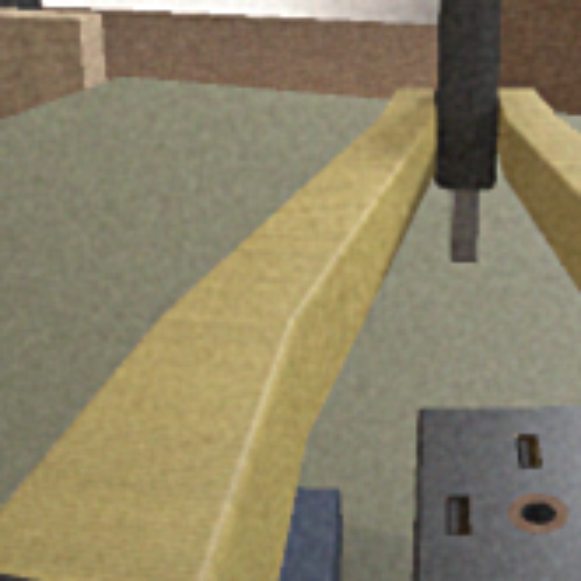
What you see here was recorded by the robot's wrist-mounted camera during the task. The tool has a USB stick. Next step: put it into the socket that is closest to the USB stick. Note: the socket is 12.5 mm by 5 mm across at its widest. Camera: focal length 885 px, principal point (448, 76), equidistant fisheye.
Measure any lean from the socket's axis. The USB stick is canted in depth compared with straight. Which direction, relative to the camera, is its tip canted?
Toward the camera
